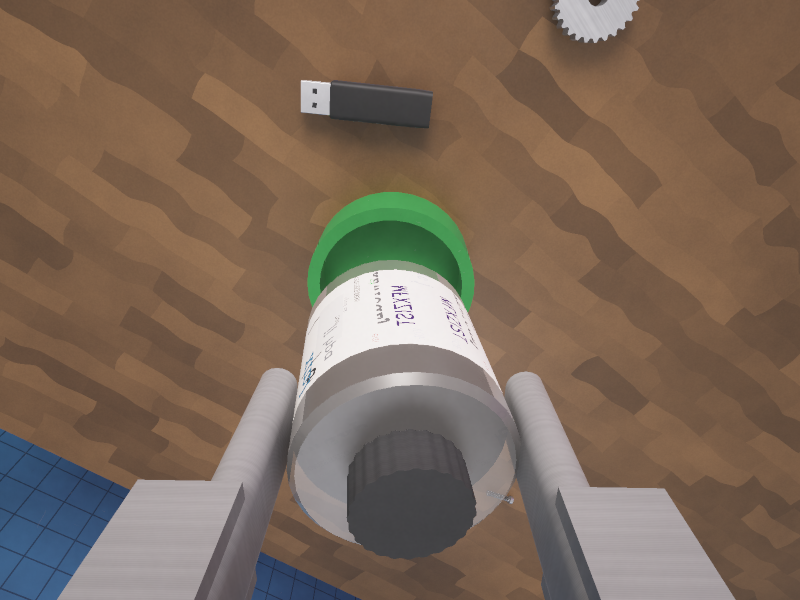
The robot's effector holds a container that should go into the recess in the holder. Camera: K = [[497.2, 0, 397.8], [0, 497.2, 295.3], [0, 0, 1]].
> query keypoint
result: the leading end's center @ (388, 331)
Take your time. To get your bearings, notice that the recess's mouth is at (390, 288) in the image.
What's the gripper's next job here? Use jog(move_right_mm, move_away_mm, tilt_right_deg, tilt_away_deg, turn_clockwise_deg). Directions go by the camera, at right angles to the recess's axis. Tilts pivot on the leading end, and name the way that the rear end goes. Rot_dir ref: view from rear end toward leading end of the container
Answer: jog(0.0, 1.7, -6, 1, 0)
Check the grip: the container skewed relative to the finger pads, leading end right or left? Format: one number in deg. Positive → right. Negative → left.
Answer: -6
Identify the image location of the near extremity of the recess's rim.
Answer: (394, 220)
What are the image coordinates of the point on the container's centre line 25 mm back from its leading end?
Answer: (393, 371)
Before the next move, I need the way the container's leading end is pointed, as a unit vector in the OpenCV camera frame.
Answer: [-0.08, -0.45, 0.89]
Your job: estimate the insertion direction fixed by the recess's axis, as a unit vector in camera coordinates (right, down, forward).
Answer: [0.01, -0.45, 0.89]
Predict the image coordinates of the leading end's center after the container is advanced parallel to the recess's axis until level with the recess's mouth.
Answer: (391, 285)
